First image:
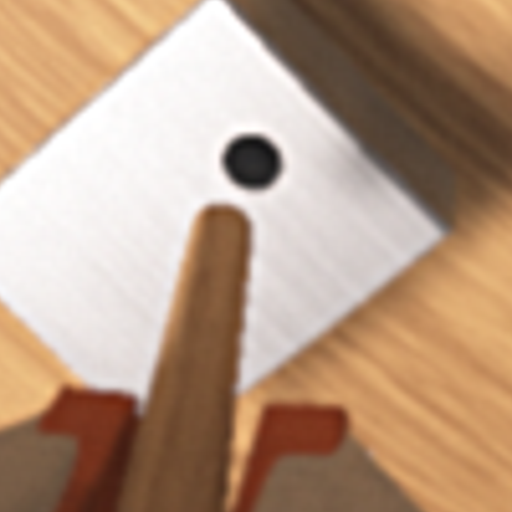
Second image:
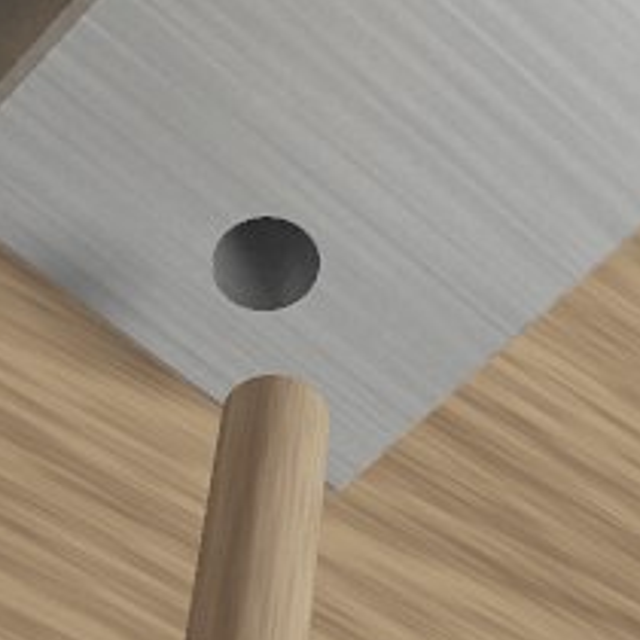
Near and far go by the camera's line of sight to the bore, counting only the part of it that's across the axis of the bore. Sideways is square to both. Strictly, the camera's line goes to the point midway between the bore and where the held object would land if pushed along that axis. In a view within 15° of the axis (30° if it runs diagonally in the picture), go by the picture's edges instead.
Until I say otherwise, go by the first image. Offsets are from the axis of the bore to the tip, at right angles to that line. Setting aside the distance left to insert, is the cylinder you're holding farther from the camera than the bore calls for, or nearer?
Farther

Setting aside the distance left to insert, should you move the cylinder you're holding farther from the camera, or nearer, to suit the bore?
Nearer

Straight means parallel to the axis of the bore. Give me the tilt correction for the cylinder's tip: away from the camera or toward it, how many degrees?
Toward the camera, 5.5°

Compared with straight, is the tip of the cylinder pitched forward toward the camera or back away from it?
The tip is pitched back away from the camera.

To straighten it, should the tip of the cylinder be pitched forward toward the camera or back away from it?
The tip should be pitched forward toward the camera.

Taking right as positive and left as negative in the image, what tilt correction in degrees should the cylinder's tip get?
5.2°

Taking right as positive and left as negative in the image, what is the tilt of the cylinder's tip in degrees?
-5.2°

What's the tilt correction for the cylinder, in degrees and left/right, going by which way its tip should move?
5.2° right
